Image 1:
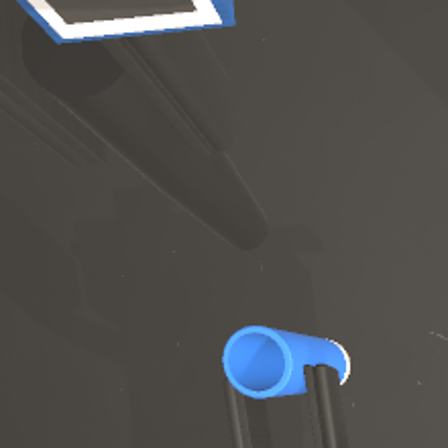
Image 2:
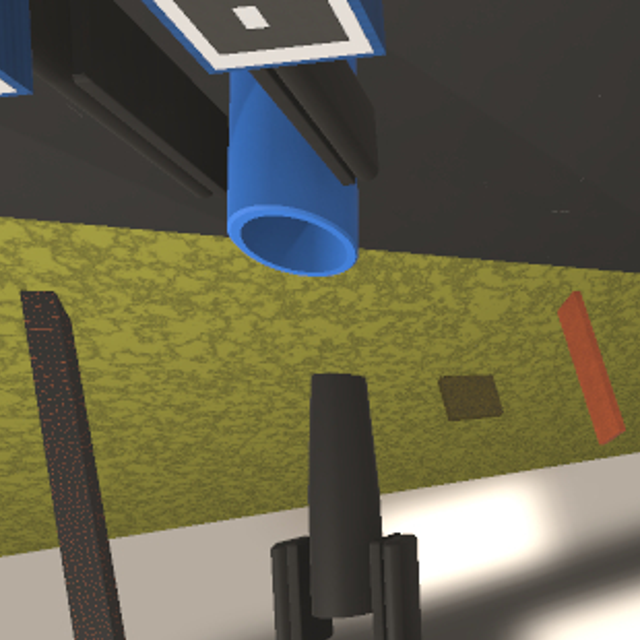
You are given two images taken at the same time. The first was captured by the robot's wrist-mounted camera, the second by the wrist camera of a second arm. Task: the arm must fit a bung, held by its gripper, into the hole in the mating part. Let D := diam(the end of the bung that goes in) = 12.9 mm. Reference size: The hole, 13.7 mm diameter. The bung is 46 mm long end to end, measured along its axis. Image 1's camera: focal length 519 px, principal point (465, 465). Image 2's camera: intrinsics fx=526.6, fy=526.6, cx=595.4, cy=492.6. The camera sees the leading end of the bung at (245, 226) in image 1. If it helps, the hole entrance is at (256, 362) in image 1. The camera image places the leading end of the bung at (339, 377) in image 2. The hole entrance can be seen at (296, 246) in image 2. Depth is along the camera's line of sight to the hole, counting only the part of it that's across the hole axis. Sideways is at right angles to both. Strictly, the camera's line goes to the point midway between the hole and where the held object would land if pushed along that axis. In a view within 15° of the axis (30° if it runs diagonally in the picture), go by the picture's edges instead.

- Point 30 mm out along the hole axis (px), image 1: (181, 359)
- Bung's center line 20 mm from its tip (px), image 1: (193, 170)
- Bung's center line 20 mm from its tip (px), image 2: (344, 479)
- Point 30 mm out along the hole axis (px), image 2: (295, 443)
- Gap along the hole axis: 9.6 mm
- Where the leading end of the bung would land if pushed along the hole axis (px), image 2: (338, 331)
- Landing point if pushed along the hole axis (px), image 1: (265, 238)

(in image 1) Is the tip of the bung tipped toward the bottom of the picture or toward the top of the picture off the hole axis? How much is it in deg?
11.6 deg down

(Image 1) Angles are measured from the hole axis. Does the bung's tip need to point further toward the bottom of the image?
No

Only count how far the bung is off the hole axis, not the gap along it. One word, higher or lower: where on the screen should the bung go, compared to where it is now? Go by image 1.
lower

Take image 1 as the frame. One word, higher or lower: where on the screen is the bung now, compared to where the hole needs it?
higher

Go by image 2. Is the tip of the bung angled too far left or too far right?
Too far left
